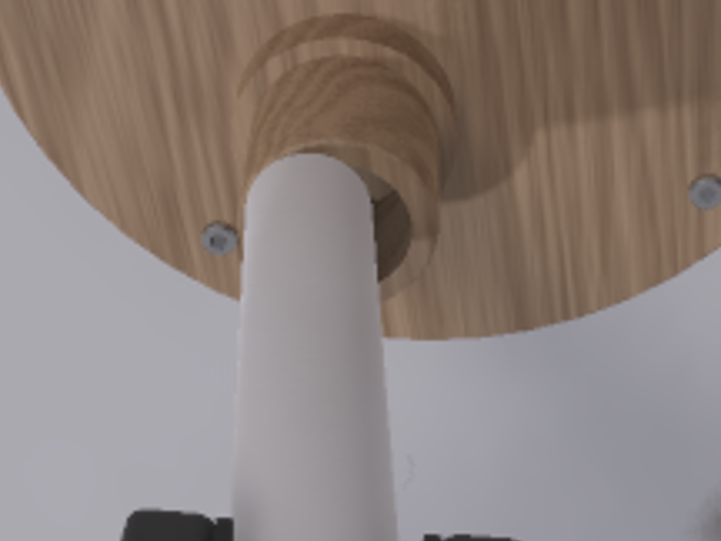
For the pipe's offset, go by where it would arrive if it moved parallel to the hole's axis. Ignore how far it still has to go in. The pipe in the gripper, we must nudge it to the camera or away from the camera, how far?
Away from the camera, 3.2 mm.

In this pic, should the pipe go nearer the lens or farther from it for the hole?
Farther

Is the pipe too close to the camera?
Yes.

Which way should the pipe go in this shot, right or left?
It should go right.

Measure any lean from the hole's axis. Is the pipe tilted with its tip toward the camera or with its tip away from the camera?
It's tilted 8° with its tip away from the camera.

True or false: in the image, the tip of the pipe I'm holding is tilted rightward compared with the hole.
False
